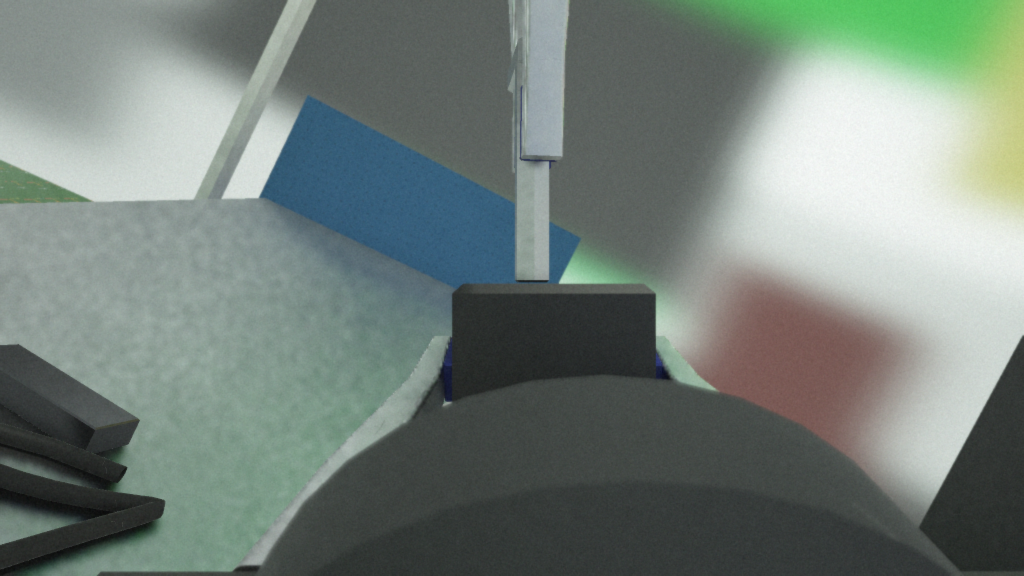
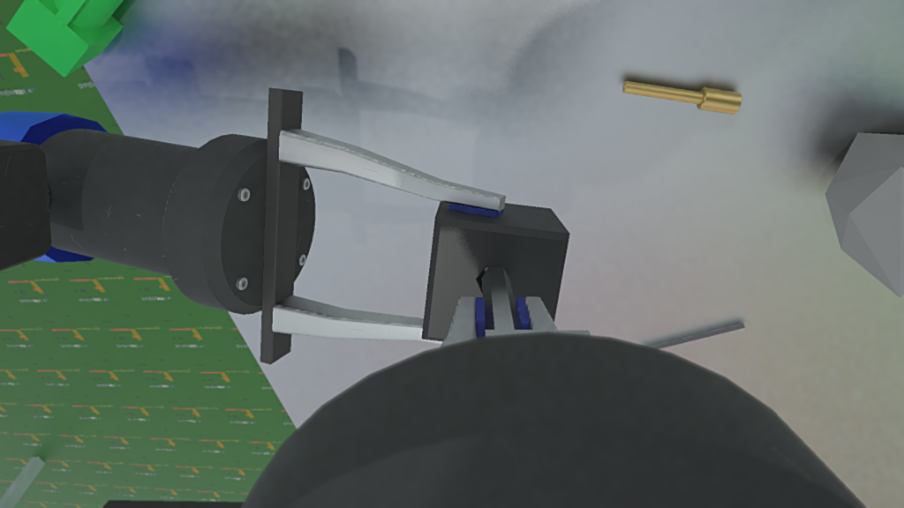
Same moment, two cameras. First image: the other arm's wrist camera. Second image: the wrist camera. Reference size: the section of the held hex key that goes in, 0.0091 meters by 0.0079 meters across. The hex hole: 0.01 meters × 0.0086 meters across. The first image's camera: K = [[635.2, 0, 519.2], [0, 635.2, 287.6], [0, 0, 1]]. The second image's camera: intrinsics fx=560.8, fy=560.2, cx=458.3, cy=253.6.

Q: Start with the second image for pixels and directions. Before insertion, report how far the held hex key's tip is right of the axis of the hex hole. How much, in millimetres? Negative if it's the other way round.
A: 1

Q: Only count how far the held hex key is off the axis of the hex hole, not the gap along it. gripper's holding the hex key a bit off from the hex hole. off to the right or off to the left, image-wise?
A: to the right
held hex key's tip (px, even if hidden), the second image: (495, 278)
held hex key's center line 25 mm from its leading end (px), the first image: (531, 181)
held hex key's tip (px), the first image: (531, 282)
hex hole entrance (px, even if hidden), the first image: (536, 284)
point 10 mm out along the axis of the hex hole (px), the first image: (536, 243)
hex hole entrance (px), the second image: (491, 280)
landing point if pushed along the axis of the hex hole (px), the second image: (495, 277)

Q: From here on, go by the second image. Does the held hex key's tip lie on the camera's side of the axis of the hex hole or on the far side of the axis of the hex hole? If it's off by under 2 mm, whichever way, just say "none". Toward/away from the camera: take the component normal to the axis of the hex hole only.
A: none

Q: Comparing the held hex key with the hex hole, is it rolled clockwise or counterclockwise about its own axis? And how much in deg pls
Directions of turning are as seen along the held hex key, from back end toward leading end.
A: counterclockwise, 7 degrees

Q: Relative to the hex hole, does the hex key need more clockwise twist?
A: Yes.
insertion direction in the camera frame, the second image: [0.02, -0.26, 0.97]
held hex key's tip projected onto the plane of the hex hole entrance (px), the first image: (531, 284)

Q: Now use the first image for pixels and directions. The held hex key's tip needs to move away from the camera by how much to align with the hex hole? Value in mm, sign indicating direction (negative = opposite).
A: -1

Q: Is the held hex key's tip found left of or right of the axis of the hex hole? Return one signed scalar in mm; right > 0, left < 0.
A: -1

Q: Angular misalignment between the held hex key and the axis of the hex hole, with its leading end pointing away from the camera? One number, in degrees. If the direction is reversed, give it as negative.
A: 0
